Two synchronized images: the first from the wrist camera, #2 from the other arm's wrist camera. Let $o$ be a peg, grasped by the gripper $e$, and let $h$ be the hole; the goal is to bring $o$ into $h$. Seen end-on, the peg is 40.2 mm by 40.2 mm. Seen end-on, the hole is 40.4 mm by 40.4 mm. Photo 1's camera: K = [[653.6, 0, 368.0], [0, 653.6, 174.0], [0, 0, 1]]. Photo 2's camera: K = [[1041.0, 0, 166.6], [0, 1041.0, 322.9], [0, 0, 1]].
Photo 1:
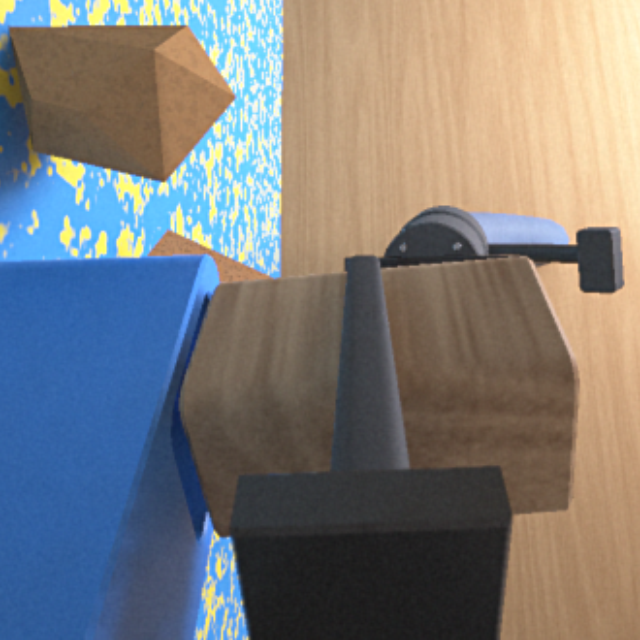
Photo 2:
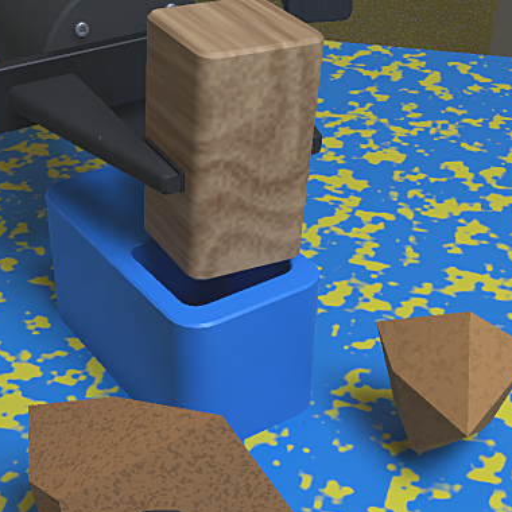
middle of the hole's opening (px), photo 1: (205, 412)
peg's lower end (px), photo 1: (216, 403)
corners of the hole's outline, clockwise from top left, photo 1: (209, 283), (231, 401), (201, 553), (168, 428)
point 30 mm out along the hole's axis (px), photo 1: (339, 407)
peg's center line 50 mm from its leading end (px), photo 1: (445, 383)
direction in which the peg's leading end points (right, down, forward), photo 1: [-1.00, 0.09, 0.02]
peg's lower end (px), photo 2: (220, 241)
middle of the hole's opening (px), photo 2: (210, 258)
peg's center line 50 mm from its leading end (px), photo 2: (229, 96)
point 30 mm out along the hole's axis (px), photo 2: (209, 176)
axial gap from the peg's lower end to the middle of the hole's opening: 3.5 mm
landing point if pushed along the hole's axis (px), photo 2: (220, 250)
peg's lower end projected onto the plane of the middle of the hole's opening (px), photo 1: (200, 403)
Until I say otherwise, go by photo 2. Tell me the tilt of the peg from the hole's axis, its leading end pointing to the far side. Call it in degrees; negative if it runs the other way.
-2
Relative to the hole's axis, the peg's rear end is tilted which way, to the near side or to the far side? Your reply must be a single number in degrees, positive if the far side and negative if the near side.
2
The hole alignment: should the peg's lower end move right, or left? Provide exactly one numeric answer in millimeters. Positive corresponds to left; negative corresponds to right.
3.3
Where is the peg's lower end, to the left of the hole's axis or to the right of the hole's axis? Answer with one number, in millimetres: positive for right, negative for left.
3.3
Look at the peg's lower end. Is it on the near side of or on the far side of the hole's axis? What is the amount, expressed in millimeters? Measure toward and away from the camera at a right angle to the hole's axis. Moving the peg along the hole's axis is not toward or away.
far side, 4.6 mm
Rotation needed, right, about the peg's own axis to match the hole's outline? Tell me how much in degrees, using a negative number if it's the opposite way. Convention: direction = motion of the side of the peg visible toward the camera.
5
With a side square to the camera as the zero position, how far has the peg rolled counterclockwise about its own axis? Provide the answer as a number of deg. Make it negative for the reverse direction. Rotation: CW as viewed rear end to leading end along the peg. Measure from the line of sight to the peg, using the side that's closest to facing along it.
30
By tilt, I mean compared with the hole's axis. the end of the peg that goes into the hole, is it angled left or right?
left
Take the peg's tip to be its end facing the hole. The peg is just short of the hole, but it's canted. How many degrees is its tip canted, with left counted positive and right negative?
+3°
